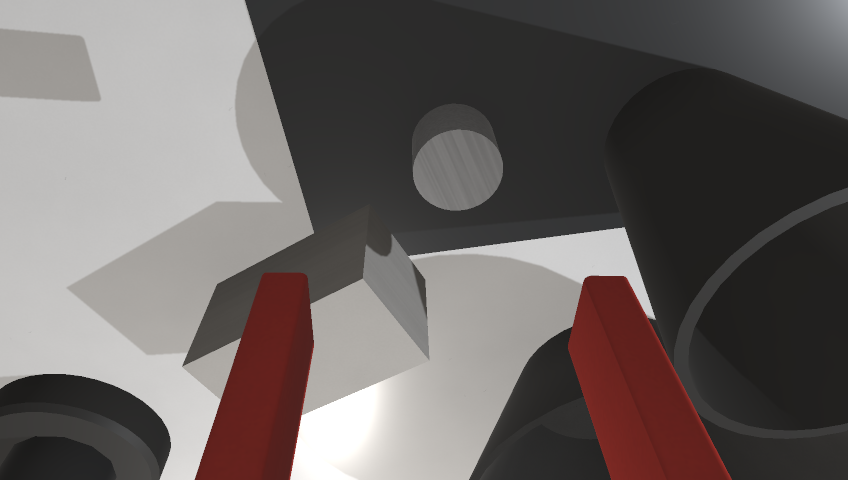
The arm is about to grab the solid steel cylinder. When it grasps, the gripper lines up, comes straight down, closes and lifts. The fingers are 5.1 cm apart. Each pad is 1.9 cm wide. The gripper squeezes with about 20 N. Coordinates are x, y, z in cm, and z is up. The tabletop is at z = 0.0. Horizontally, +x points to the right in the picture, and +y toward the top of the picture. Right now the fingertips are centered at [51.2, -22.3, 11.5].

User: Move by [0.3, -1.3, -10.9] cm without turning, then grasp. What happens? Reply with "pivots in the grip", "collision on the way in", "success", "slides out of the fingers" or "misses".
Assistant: success

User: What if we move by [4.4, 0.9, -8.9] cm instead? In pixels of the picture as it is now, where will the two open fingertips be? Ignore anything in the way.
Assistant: [487, 97] and [648, 101]

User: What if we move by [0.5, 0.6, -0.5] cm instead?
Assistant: [337, 273] and [598, 276]

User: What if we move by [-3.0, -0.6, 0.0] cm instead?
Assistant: [159, 339] and [420, 340]

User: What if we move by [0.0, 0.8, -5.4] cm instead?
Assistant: [335, 153] and [529, 157]

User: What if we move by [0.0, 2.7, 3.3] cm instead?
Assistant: [250, 324] and [671, 327]

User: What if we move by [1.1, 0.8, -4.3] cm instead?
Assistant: [373, 170] and [578, 173]

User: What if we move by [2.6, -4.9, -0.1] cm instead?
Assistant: [442, 463] and [650, 462]
